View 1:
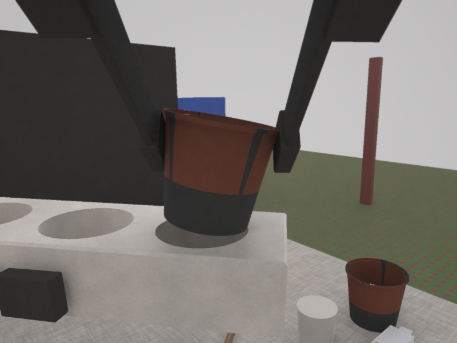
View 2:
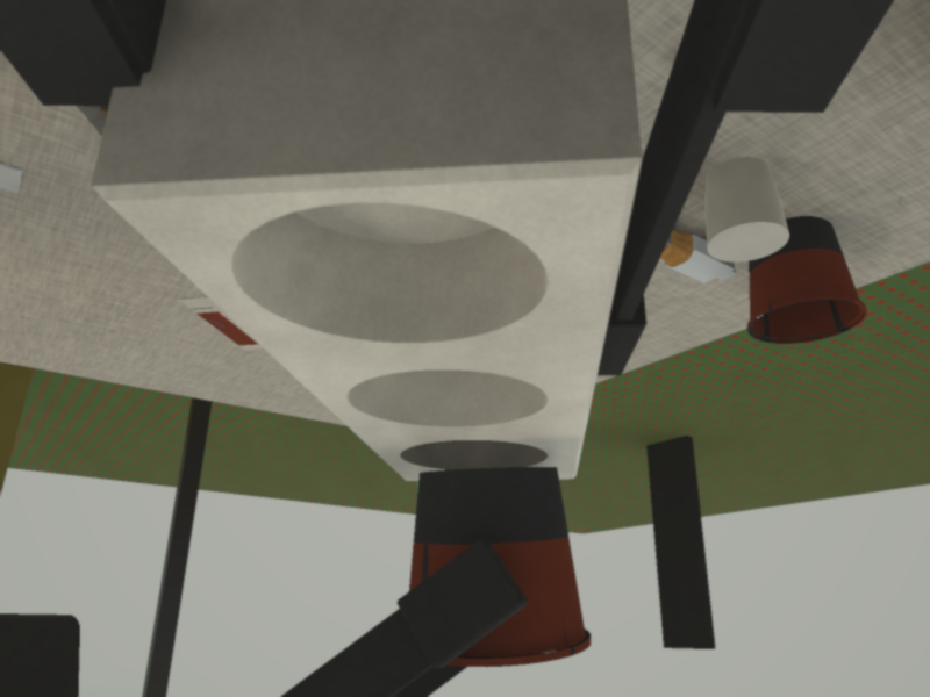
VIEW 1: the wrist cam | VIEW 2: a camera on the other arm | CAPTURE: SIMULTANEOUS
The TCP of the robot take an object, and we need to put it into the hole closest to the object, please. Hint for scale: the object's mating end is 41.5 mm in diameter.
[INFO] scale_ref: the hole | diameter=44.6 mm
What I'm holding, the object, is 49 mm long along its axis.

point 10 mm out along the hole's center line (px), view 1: [202, 209]

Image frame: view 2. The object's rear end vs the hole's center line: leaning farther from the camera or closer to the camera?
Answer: farther

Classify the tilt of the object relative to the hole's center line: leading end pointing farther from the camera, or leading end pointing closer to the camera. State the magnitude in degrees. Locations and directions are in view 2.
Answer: 9.1° closer
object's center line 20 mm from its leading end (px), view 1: [212, 179]

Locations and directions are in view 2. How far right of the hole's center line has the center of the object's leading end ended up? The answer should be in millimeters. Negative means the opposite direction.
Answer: 4.3

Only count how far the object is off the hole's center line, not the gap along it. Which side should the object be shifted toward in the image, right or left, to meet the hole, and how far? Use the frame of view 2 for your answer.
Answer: Left, 4.3 mm
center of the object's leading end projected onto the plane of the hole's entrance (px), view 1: [206, 225]
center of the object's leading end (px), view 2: [488, 470]
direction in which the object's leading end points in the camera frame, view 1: [-0.18, 0.96, 0.21]
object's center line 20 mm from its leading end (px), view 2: [491, 538]
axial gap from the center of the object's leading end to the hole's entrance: 3.9 mm
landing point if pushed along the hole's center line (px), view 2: [488, 457]
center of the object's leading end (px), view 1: [206, 218]
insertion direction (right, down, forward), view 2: [0.00, -0.94, 0.35]
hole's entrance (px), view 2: [474, 457]
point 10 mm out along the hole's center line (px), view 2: [473, 490]
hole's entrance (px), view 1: [202, 228]

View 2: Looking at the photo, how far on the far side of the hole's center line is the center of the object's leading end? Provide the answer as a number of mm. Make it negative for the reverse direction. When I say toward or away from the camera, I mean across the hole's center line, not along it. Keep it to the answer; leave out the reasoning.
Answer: 0.7

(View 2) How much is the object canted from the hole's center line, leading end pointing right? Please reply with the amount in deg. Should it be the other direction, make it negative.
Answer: -2.3
